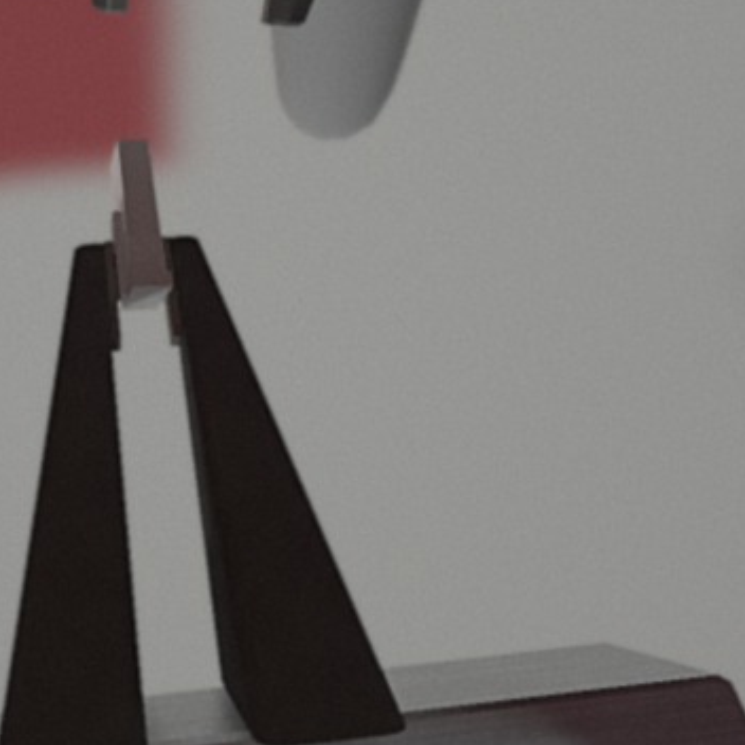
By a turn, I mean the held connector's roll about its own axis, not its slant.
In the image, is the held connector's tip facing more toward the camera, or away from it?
Away

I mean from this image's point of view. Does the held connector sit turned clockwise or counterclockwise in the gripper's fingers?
Clockwise
